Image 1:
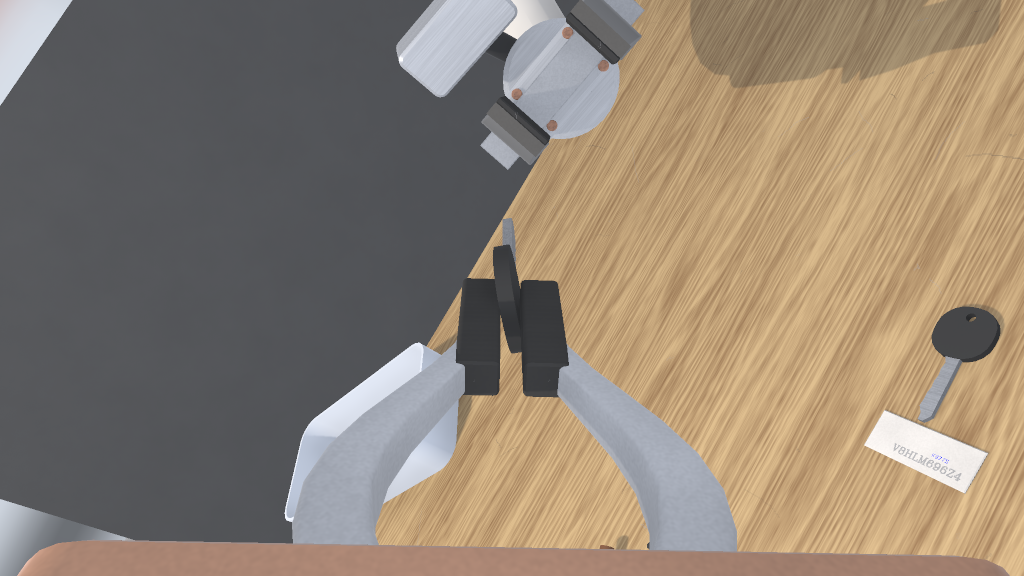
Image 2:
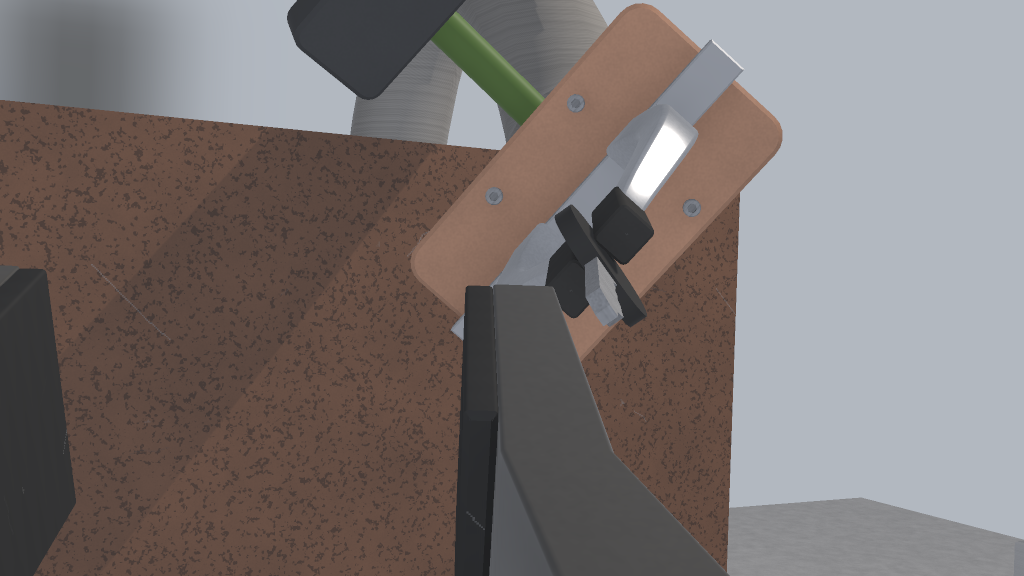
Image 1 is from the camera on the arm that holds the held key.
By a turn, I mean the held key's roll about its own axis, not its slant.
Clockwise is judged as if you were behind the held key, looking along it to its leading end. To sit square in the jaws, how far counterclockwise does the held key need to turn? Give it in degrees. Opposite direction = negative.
-13
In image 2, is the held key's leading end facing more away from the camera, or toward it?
Toward
